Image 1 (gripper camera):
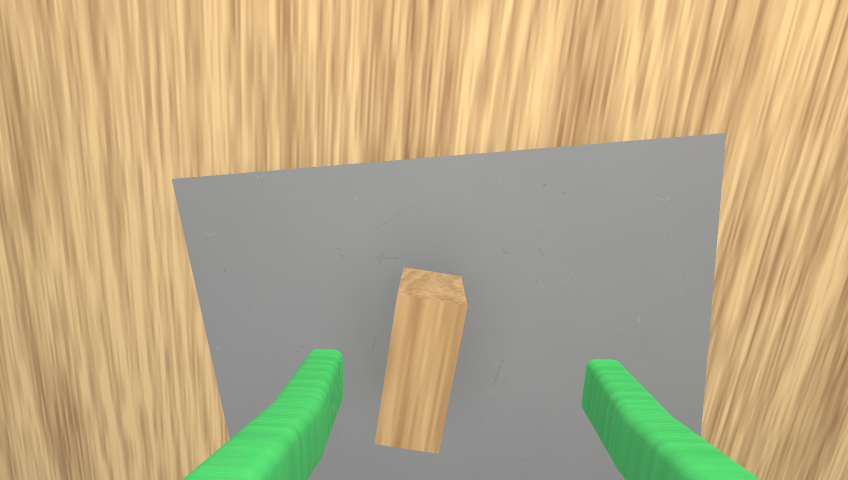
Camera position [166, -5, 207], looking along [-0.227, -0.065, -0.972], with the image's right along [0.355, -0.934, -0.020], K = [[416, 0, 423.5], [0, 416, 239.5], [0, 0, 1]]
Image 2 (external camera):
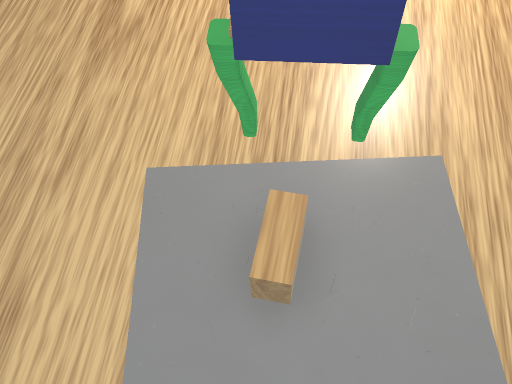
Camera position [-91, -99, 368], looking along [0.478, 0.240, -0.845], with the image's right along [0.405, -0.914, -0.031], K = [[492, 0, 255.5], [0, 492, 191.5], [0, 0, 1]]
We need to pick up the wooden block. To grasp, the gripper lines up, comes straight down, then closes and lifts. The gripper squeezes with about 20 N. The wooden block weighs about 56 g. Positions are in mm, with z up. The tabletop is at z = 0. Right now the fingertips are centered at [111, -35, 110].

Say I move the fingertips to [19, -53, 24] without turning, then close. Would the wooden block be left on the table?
Yes.
